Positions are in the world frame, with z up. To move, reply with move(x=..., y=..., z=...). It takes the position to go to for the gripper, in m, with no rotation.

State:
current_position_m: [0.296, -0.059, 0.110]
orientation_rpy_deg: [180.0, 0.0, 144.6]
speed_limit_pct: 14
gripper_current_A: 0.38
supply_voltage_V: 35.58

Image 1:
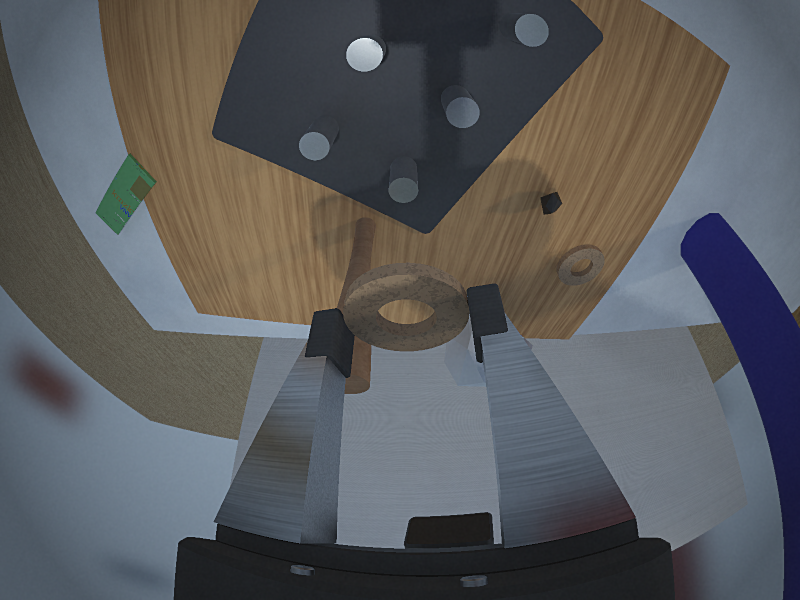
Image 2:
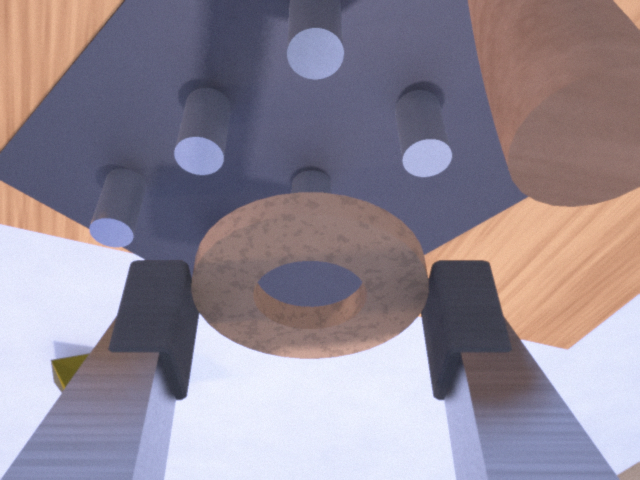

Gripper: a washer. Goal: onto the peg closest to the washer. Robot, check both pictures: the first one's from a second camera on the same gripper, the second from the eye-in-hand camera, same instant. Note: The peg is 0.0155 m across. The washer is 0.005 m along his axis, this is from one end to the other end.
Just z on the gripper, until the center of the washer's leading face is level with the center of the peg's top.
move(x=0.296, y=-0.059, z=0.033)
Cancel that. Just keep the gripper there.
move(x=0.296, y=-0.059, z=0.110)
